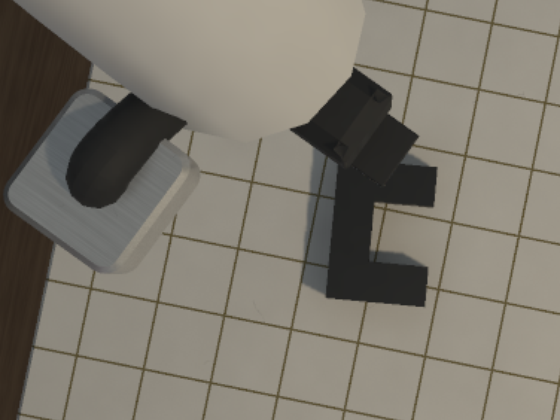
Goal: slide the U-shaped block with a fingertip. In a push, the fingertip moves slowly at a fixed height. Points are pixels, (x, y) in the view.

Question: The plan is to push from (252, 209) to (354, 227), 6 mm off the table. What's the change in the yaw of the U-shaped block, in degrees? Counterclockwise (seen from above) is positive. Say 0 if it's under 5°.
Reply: 0
